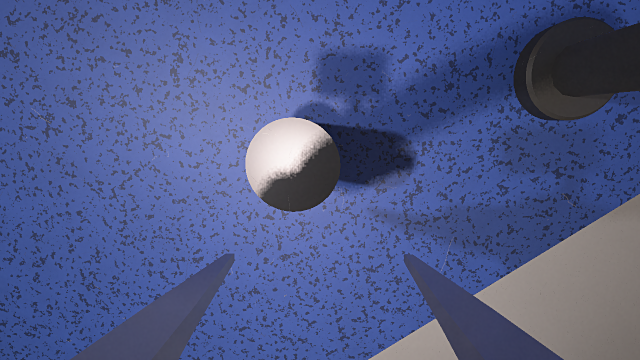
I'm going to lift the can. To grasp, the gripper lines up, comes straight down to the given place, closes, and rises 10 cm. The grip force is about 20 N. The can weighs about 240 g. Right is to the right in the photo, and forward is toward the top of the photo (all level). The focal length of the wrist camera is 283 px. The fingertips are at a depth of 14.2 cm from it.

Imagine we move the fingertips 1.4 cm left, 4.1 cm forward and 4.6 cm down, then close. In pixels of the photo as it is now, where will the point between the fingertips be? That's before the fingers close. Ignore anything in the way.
(297, 164)

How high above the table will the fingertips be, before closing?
11.2 cm

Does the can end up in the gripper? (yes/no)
yes
